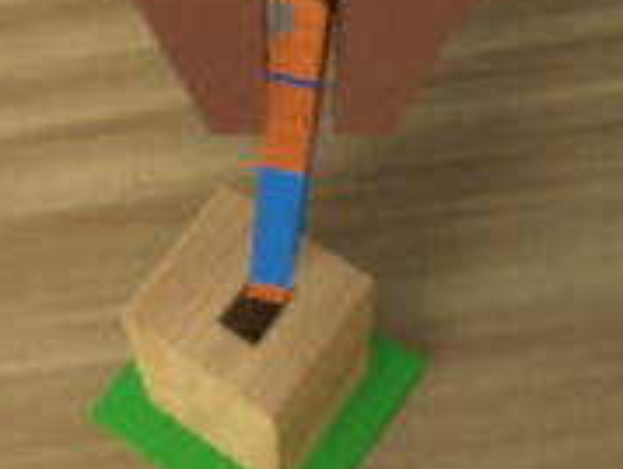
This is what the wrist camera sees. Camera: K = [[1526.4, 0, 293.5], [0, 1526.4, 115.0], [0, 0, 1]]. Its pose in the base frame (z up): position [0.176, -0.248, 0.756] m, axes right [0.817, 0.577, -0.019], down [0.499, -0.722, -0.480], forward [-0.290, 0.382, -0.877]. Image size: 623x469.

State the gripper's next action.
Swing the gripped peg's top 5° to the left and 4° nearer to the camera, pivoting on its leading end. Turn it 23° clockwise, as seen from its top. Move the gripped peg 2.1 mm to the left and 2.4 mm nearer to the camera. Then guide it straight in.

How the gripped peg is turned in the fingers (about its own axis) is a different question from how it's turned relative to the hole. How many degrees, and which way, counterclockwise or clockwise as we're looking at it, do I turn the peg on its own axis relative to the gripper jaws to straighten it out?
12 degrees counterclockwise

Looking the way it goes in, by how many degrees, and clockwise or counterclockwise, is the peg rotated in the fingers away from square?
It's rotated 12° clockwise away from square.

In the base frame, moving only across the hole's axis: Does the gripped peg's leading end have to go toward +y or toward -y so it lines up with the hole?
-y

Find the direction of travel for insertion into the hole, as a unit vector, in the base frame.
[0.00, 0.00, -1.00]

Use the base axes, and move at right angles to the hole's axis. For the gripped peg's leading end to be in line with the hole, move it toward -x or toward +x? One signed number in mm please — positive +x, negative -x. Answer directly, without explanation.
-0.1

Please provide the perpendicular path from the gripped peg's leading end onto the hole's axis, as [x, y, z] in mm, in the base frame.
[-0.1, -3.2, 0.0]

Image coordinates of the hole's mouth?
[260, 301]

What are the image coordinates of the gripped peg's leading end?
[274, 268]

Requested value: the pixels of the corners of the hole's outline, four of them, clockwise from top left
[266, 256], [305, 281], [255, 348], [215, 321]

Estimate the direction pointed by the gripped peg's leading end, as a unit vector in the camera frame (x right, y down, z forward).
[-0.07, 0.54, 0.84]

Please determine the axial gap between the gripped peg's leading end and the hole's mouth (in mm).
4.8 mm

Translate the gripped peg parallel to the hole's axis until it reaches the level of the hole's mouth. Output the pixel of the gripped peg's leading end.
[275, 283]
